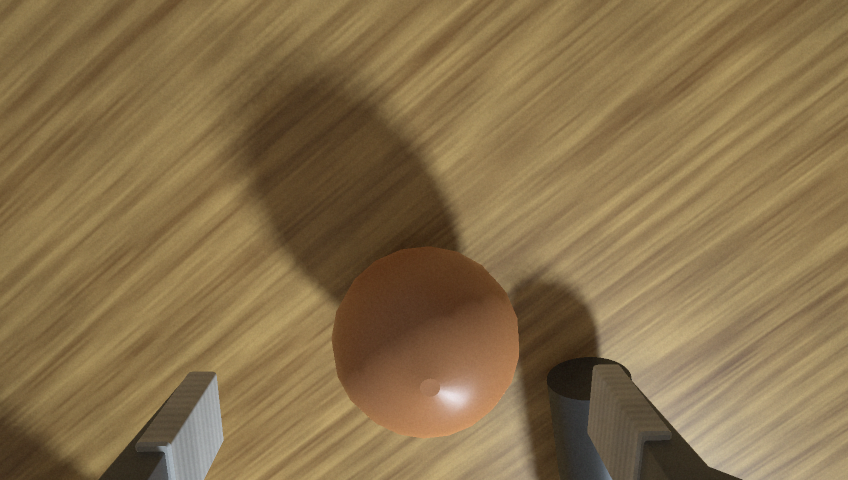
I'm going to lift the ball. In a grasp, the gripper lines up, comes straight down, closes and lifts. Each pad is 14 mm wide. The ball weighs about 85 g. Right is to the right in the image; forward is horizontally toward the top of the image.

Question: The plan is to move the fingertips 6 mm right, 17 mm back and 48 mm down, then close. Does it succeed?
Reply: No.

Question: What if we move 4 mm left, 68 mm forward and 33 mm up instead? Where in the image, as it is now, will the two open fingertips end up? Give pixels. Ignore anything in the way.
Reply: [53, 68] and [680, 69]

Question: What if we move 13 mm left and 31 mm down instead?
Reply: [209, 342] and [506, 337]

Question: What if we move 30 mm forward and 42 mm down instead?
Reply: [258, 220] and [549, 218]

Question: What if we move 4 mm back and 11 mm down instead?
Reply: [237, 394] and [573, 387]

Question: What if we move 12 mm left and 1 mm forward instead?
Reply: [161, 402] and [533, 395]
